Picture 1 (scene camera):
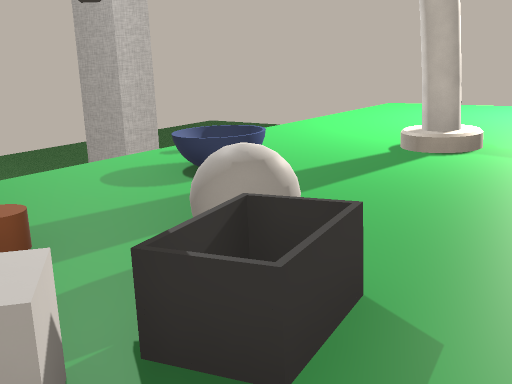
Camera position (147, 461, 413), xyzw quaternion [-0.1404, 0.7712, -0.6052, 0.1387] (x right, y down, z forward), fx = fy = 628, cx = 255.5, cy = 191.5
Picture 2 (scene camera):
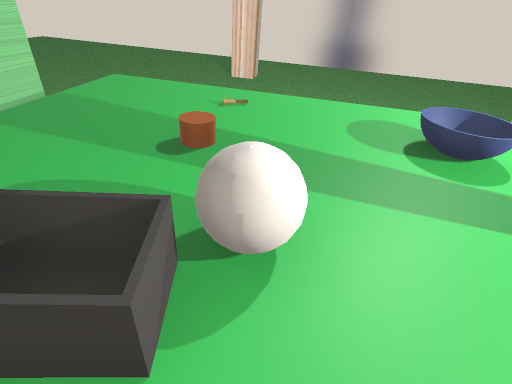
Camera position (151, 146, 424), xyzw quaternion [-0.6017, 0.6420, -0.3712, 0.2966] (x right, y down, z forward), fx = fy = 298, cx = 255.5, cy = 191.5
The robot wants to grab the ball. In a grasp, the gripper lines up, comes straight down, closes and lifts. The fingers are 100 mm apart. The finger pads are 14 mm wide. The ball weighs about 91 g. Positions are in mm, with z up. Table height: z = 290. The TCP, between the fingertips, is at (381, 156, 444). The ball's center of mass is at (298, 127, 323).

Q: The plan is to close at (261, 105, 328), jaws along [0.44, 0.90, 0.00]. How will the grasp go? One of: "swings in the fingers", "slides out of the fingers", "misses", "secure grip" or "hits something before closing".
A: hits something before closing

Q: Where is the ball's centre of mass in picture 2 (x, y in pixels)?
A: (251, 197)
